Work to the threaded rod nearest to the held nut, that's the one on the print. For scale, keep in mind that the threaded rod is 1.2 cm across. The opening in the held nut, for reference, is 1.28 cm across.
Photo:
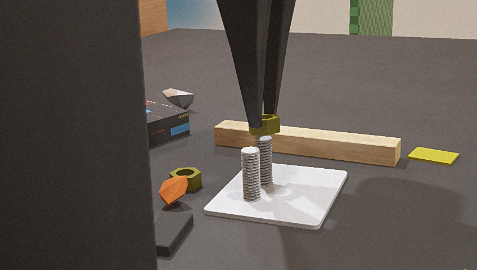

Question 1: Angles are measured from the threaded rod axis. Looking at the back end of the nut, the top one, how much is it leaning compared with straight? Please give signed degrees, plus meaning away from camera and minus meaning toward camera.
+5°

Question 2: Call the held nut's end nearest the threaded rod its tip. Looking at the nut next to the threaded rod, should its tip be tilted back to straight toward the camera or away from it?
Its tip should be tilted back away from the camera.

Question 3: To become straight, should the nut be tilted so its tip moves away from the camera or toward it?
It should be tilted so its tip moves away from the camera.

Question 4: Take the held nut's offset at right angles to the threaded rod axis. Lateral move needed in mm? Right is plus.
-1.1 mm
